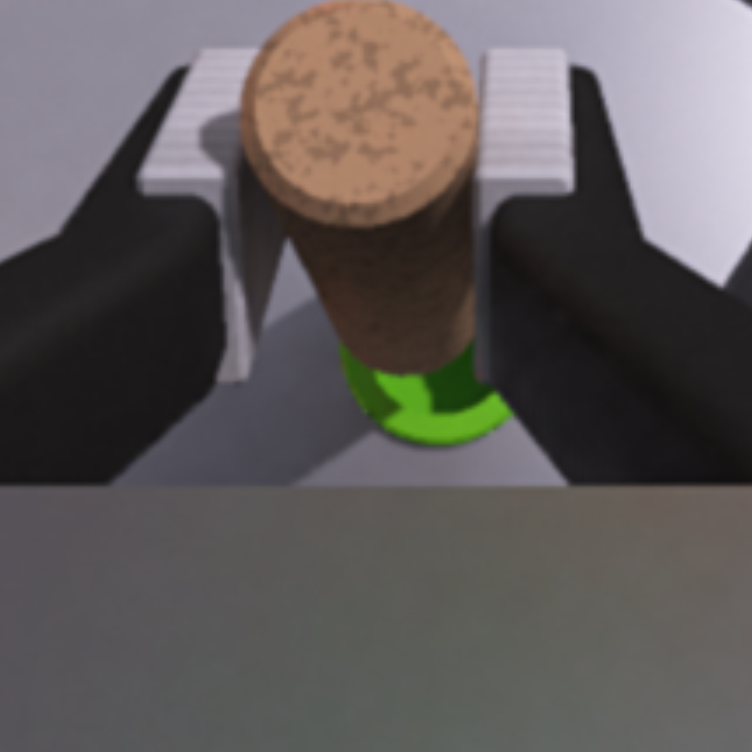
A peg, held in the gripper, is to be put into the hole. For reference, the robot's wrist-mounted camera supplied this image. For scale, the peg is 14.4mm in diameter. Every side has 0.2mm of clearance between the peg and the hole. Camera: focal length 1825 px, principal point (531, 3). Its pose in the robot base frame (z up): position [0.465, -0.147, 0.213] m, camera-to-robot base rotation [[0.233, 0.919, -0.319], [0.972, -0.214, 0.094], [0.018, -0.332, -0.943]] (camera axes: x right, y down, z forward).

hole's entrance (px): (441, 338)
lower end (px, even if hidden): (406, 301)
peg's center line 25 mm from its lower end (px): (393, 247)
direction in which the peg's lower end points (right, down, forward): [-0.02, 0.33, 0.94]
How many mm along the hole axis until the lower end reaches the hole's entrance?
Unclear when looking along the axis: probably 0 to 16 mm. A side view would help.
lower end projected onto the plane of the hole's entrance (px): (410, 316)
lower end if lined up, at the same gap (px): (438, 324)
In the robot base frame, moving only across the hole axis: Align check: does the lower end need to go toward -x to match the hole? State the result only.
no
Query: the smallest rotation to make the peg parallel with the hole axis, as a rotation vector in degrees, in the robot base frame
[0, 0, 0]
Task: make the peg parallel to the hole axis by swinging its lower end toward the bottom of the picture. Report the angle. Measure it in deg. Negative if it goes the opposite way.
0
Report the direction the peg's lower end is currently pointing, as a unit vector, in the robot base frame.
[0.00, 0.00, -1.00]
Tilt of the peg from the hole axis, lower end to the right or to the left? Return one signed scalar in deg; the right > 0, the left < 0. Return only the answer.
0
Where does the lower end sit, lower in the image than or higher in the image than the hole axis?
higher
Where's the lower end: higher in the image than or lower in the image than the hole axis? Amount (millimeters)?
2.1 mm higher
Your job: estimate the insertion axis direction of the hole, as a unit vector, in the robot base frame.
[0.00, 0.00, -1.00]
